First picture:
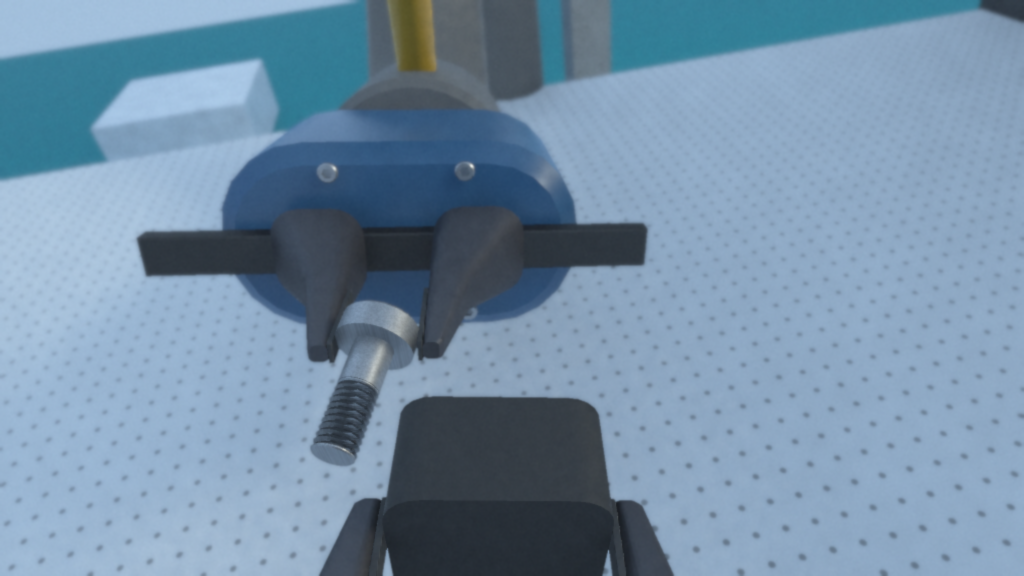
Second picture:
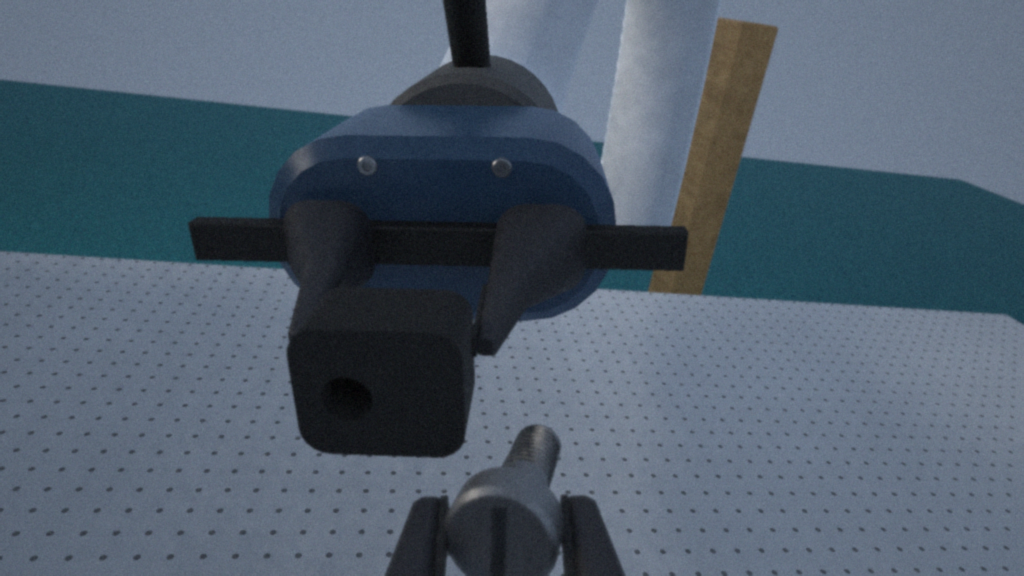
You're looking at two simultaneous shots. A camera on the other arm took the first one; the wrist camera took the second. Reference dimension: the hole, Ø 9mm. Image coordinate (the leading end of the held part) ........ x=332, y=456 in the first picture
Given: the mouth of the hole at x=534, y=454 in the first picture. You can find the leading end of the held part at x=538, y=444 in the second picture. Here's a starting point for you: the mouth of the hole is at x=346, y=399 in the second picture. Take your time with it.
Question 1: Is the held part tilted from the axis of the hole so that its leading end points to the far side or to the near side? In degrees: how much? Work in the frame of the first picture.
13° to the far side
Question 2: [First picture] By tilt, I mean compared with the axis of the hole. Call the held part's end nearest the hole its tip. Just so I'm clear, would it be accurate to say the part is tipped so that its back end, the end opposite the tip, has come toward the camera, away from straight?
Yes
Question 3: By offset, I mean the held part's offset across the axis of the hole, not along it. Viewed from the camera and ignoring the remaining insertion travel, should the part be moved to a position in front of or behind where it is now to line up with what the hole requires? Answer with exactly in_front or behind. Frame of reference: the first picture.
in_front
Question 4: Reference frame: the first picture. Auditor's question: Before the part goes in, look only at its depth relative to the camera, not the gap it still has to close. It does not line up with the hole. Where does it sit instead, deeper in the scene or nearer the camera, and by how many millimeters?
Deeper in the scene, 10 mm
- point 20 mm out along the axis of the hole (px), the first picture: x=531, y=362
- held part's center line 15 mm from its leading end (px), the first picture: x=361, y=379
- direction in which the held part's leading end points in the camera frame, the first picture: [-0.18, 0.76, -0.63]
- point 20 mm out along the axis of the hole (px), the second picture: x=307, y=479
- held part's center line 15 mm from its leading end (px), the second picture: x=519, y=491
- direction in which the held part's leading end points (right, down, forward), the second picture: [0.22, -0.22, 0.95]
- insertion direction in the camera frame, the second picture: [0.05, -0.42, 0.91]
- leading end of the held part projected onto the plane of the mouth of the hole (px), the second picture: x=538, y=432
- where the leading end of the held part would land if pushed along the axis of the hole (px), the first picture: x=327, y=474
